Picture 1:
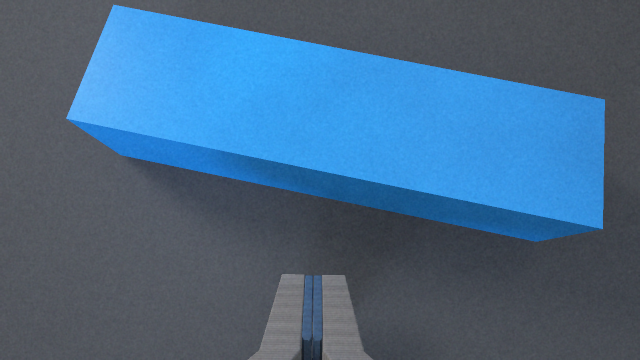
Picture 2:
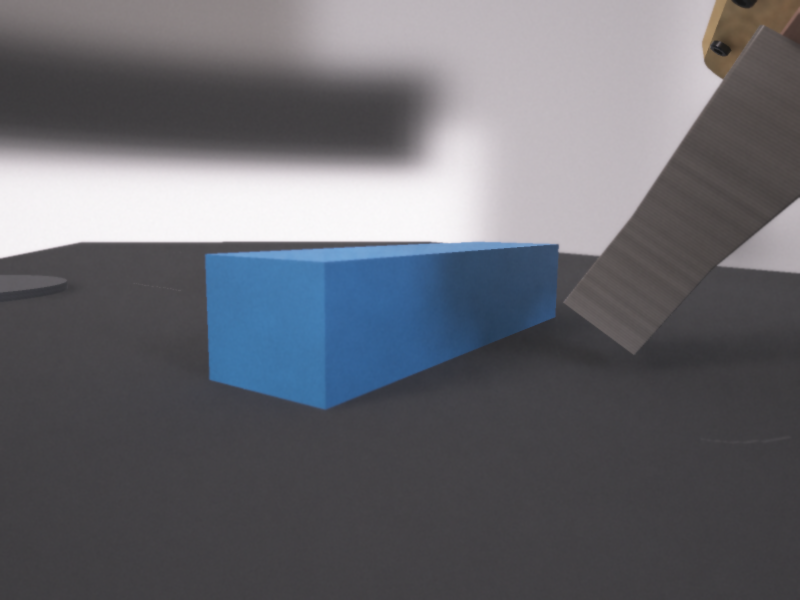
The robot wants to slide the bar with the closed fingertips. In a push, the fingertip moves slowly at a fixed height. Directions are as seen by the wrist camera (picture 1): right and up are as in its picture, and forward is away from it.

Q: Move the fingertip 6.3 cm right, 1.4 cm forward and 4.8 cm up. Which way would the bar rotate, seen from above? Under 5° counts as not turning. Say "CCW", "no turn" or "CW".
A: CCW
